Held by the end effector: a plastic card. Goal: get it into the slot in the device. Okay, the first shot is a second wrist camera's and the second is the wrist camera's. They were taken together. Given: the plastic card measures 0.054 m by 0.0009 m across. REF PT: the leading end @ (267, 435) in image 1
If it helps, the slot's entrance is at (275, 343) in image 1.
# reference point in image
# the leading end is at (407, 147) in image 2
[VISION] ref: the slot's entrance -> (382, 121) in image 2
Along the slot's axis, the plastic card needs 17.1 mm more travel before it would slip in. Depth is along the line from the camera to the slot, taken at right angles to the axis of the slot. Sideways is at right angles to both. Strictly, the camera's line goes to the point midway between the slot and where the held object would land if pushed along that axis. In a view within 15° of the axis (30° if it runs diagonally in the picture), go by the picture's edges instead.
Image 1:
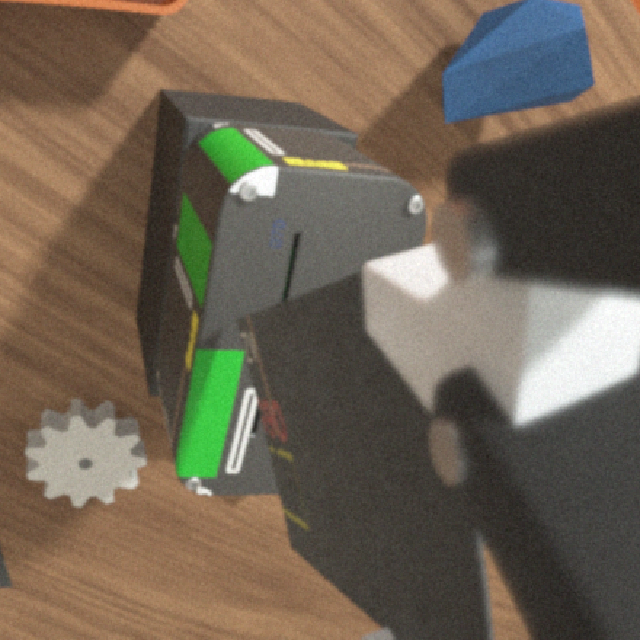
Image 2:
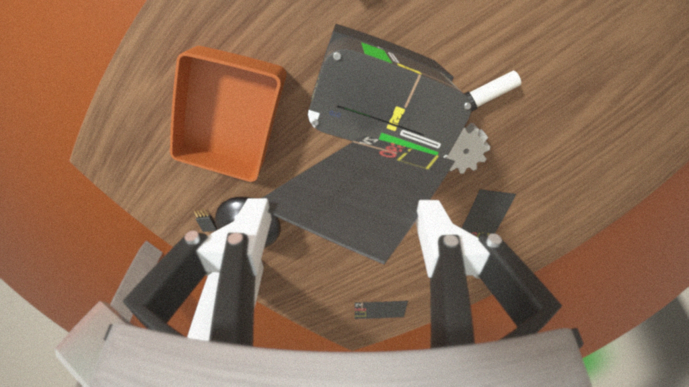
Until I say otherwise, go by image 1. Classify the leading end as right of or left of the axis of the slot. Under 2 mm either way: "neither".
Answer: left

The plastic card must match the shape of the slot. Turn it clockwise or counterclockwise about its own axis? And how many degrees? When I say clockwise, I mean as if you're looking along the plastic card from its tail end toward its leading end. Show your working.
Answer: Across its leading end, its midline runs from (239, 325) to (291, 541)
Matched to the slot, that would run from (274, 321) to (256, 547)
So it's rolled about 18° counterclockwise
Answer: clockwise, 18°

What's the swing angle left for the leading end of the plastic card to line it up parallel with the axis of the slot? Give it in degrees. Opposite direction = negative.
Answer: -13

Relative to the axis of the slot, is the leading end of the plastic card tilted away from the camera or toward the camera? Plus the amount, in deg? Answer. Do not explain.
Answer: away, 30°

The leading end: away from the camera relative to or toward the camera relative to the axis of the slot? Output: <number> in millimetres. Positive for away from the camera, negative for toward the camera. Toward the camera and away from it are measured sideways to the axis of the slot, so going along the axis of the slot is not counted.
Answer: 10.2

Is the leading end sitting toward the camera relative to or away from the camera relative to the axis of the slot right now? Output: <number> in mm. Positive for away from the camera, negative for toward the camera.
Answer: 10.2
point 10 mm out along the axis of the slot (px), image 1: (286, 365)
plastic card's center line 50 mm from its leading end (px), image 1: (349, 466)
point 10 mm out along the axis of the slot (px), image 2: (384, 128)
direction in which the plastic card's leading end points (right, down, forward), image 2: [0.54, -0.43, 0.72]
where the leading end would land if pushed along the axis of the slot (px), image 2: (402, 133)
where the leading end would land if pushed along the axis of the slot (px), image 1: (250, 393)

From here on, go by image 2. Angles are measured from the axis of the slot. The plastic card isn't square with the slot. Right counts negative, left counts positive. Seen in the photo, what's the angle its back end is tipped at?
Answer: 27°
